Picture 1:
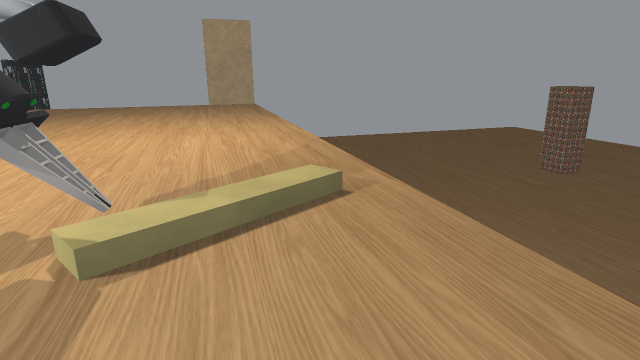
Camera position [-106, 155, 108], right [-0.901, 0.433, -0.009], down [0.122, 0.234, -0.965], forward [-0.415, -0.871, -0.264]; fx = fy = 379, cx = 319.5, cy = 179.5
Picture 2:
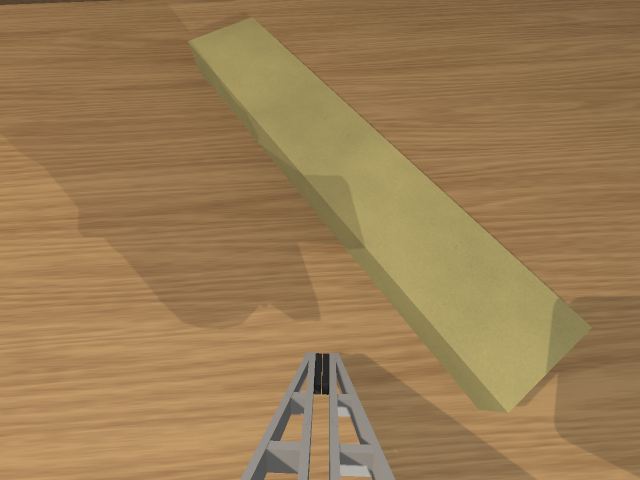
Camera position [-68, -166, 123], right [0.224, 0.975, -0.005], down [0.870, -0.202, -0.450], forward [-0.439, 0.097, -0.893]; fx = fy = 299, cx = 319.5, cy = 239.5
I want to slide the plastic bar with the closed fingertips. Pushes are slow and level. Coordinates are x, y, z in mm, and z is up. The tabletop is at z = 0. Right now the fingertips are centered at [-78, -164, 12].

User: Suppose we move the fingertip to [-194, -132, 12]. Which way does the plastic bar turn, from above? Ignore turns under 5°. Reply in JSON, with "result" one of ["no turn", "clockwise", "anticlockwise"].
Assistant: {"result": "no turn"}
